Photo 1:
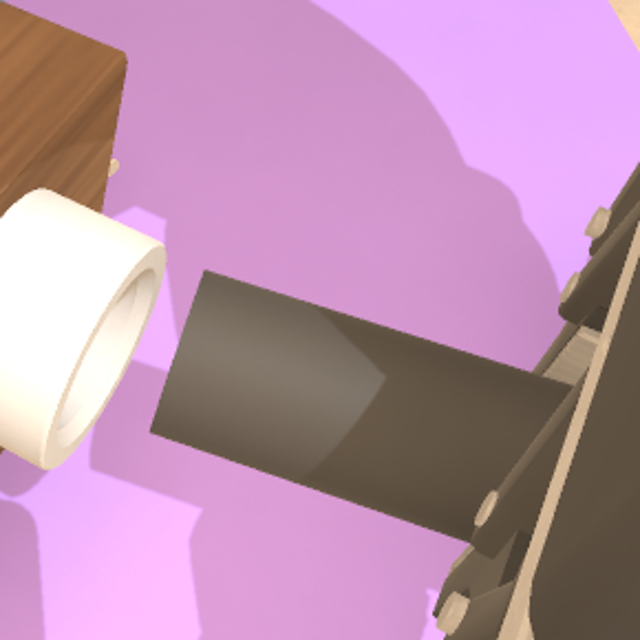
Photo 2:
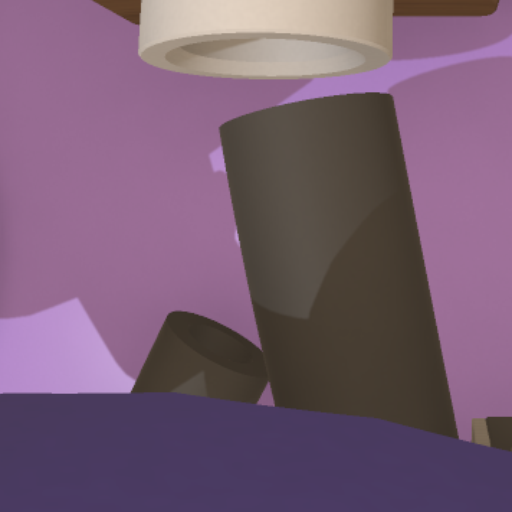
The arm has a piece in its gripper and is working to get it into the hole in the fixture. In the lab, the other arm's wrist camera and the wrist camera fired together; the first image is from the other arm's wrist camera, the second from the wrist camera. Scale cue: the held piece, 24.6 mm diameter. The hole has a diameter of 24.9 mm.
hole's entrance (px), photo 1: [107, 359]
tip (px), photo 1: [176, 351]
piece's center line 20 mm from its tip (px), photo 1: [314, 396]
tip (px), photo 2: [305, 113]
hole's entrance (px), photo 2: [265, 59]
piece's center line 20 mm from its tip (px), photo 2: [332, 255]
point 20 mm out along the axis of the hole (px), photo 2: [263, 201]
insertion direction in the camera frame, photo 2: [0.00, -1.00, 0.00]
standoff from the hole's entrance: 7.9 mm
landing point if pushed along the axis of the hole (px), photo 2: [307, 57]
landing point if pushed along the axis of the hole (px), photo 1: [128, 327]
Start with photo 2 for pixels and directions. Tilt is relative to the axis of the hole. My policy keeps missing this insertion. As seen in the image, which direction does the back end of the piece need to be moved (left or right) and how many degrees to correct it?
Left, 11 degrees
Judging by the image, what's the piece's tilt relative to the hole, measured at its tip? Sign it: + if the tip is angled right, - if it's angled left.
-11°
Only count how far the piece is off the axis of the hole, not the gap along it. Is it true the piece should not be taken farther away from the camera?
No
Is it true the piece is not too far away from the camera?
Yes
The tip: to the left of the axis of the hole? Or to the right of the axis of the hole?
right
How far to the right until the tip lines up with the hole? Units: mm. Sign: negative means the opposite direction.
-5.9
